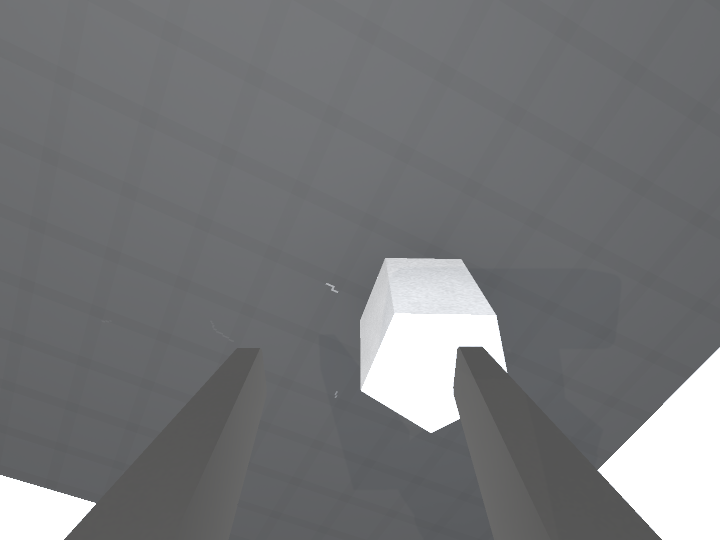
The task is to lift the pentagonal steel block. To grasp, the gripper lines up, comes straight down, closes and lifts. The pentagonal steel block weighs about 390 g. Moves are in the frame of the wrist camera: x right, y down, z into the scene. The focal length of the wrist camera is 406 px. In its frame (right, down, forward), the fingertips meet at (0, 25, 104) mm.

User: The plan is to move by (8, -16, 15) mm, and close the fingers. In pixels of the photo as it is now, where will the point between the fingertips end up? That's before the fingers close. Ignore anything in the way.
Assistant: (386, 301)

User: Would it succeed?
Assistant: No.
